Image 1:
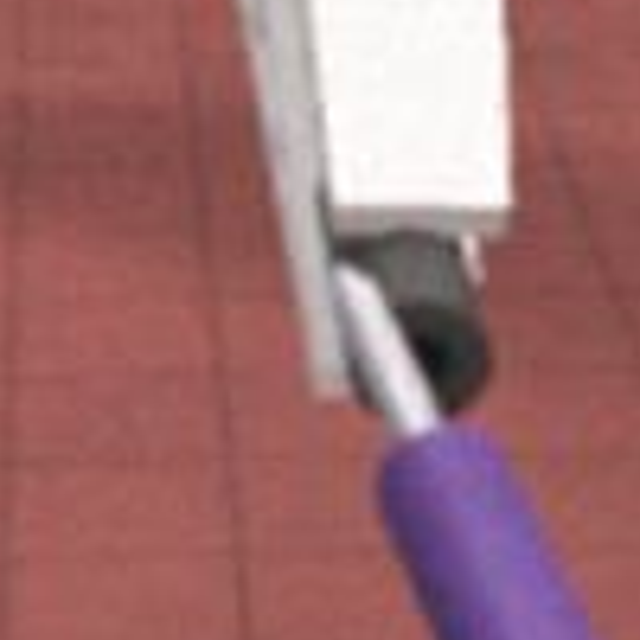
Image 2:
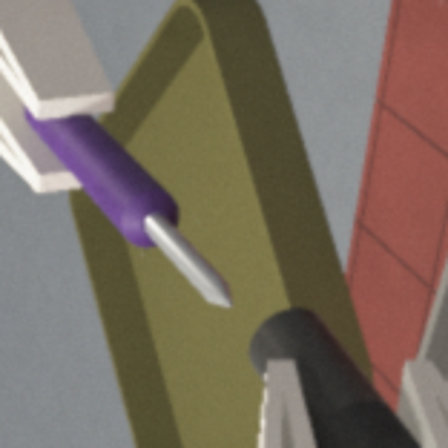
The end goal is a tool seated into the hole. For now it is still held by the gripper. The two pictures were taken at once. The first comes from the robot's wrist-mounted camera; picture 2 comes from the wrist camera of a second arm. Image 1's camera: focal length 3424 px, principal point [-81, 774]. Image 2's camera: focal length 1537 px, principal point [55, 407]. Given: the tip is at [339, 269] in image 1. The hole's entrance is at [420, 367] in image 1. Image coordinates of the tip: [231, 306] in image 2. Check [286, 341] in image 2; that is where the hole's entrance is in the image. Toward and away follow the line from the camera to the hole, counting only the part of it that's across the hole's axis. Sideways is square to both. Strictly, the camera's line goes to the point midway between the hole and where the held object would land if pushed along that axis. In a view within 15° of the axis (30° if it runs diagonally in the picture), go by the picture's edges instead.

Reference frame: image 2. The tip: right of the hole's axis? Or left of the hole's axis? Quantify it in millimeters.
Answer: Left, 3 mm
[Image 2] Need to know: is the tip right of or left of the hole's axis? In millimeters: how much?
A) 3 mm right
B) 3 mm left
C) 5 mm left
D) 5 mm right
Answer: B
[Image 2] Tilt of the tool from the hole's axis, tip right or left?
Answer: Right
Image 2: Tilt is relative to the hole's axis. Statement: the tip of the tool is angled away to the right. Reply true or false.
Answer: true
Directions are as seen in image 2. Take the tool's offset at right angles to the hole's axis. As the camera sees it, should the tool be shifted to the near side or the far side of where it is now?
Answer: the far side
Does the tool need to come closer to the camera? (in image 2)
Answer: No.
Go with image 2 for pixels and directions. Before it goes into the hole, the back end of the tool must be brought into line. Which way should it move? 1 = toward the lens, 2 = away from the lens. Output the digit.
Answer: 1
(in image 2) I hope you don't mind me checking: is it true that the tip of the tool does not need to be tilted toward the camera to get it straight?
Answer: Yes
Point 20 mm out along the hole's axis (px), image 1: [457, 536]
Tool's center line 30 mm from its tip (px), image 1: [458, 521]
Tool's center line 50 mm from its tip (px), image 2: [92, 155]
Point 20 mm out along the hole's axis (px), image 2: [220, 251]
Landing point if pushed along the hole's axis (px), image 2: [232, 307]
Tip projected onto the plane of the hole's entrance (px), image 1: [339, 268]
